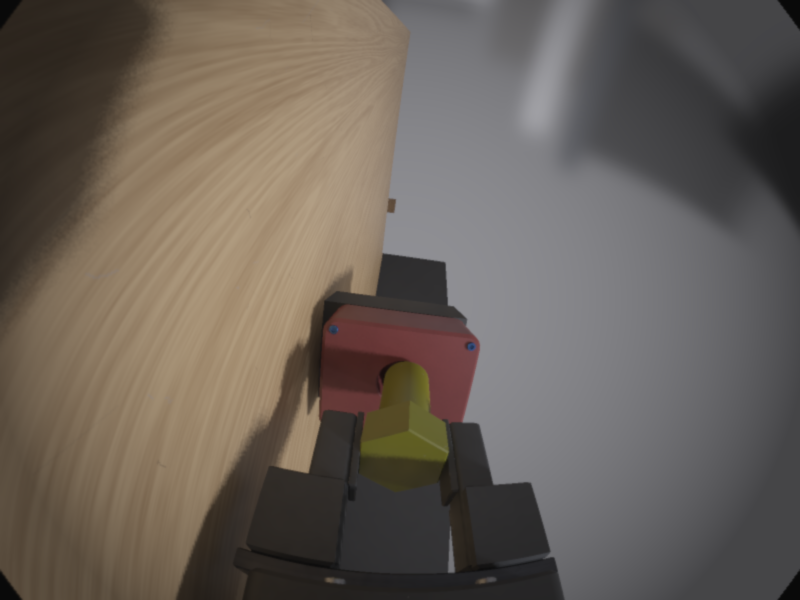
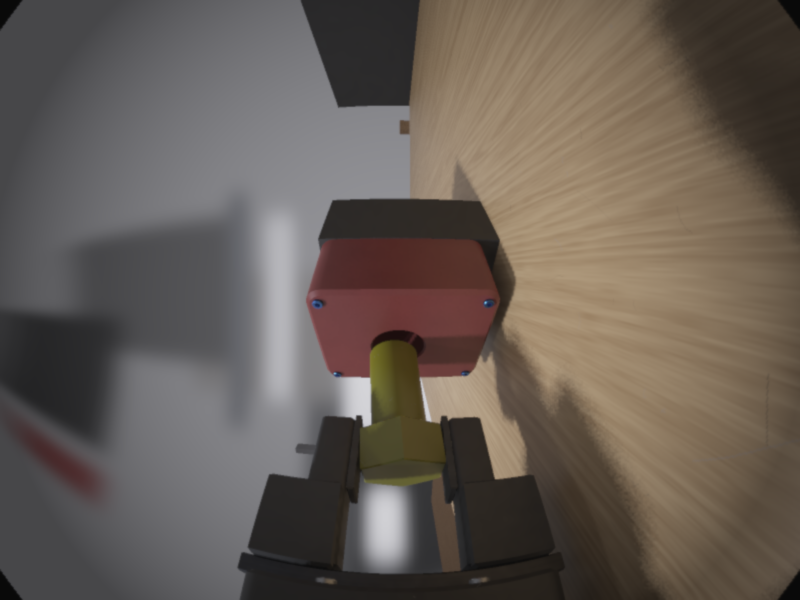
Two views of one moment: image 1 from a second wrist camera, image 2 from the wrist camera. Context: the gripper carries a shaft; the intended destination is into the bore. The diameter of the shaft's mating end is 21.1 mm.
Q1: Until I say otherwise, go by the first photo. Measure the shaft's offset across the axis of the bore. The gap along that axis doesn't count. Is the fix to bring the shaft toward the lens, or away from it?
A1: Away from the lens, 2.8 mm.

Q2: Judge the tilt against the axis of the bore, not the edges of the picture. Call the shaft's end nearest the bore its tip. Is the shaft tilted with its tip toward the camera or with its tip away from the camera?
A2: It's tilted 6° with its tip toward the camera.

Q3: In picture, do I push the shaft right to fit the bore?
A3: No

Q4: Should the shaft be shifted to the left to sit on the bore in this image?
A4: Yes

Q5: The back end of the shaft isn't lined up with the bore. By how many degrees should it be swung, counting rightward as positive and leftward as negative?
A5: +5°

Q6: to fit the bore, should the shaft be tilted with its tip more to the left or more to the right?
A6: left

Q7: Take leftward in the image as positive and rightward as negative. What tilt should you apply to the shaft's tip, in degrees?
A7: 5°
